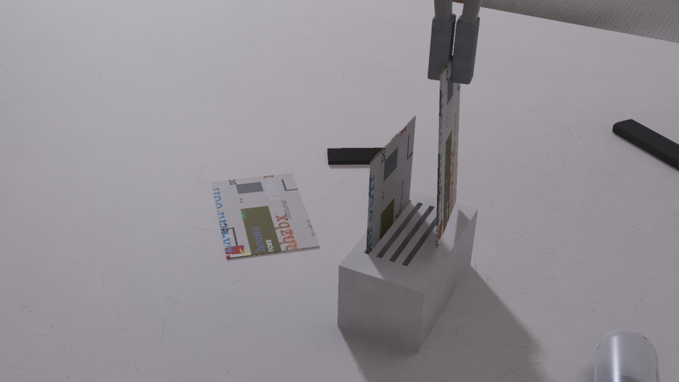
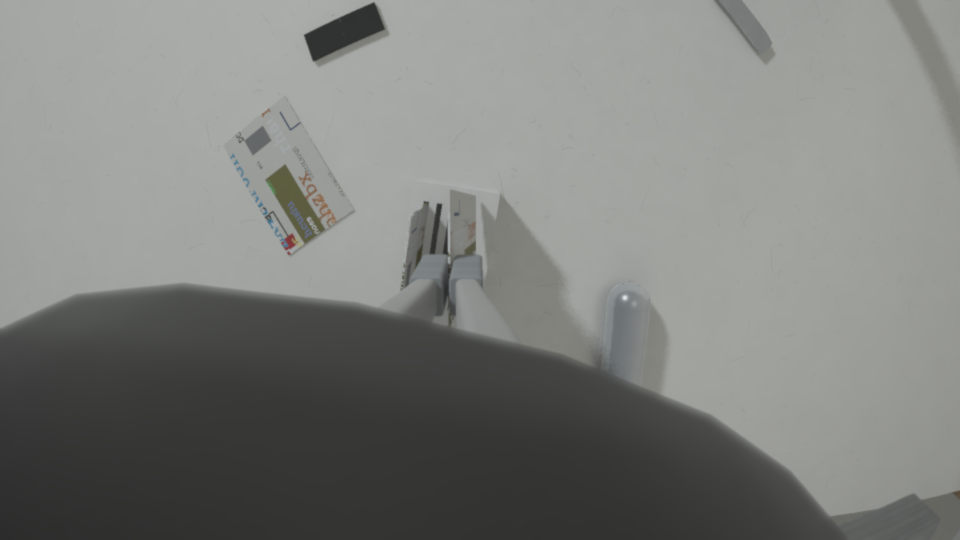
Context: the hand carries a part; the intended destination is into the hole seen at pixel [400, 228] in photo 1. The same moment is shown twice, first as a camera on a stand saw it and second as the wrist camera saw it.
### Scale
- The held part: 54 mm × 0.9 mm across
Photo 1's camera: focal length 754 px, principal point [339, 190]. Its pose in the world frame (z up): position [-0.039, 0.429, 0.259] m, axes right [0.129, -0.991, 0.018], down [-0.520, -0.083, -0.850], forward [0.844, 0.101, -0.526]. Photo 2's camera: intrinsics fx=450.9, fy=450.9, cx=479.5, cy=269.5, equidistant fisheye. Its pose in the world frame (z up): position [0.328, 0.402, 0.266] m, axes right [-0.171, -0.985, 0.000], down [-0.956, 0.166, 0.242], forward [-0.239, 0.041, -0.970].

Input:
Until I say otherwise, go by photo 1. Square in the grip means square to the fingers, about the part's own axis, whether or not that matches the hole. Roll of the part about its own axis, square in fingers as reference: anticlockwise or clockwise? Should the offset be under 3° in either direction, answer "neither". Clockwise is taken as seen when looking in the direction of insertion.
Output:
neither
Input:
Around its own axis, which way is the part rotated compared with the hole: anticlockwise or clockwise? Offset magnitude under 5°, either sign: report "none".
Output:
Anticlockwise
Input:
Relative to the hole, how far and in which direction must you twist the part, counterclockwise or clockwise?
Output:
Twist it 9° clockwise.
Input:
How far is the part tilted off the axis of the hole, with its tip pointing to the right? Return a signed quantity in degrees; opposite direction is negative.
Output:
+4
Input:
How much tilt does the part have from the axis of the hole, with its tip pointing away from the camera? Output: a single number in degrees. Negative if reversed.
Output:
-7
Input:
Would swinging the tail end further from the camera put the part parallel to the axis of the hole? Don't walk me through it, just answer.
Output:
No
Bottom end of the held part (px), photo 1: [446, 223]
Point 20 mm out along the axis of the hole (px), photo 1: [403, 195]
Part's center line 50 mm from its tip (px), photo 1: [449, 131]
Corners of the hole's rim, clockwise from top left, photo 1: [418, 202], [423, 203], [381, 258], [376, 256]
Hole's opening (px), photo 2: [431, 256]
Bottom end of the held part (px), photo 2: [475, 249]
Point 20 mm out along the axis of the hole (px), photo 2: [427, 265]
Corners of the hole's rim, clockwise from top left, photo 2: [436, 202], [442, 203], [427, 307], [422, 306]
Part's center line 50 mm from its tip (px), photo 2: [463, 261]
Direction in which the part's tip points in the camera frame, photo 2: [0.08, -0.14, 0.99]
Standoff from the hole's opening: 5.3 mm
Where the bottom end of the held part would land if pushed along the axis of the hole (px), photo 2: [475, 247]
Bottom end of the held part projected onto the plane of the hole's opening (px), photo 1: [445, 231]
